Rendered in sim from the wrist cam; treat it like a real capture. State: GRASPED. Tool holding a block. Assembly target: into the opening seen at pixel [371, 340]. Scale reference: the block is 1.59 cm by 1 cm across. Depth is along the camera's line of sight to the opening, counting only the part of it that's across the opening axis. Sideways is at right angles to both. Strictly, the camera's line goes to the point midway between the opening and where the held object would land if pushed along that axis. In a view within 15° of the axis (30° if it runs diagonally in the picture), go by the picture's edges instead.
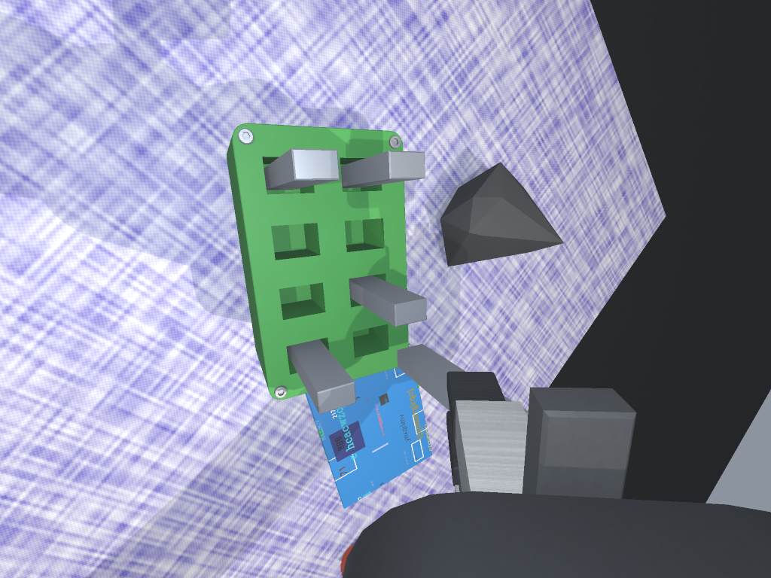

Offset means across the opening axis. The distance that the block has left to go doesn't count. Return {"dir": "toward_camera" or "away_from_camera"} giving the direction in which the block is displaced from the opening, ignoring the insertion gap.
{"dir": "away_from_camera"}
